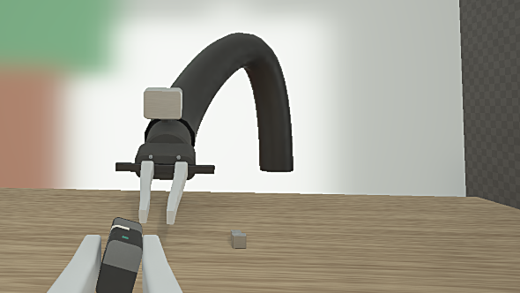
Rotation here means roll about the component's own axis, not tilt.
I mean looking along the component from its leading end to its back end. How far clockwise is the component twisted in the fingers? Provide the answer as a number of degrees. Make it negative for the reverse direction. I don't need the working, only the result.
-16
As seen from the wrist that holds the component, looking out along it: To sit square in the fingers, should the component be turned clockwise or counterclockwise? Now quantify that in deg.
16 degrees counterclockwise
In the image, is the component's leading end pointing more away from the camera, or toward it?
away
